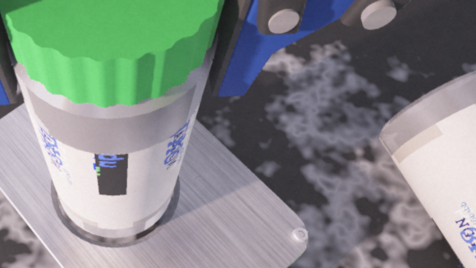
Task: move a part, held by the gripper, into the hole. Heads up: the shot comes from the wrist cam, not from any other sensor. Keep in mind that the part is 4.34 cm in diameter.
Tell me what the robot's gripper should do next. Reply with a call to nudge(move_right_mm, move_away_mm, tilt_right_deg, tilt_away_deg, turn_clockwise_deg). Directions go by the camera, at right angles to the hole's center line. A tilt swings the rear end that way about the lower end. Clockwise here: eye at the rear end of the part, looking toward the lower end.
nudge(0.0, 0.6, 0, 0, 0)
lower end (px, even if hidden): (114, 185)
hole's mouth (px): (114, 185)
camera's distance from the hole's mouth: 15.9 cm
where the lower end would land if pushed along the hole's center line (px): (115, 186)
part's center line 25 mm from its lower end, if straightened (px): (114, 153)
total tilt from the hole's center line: 0 deg
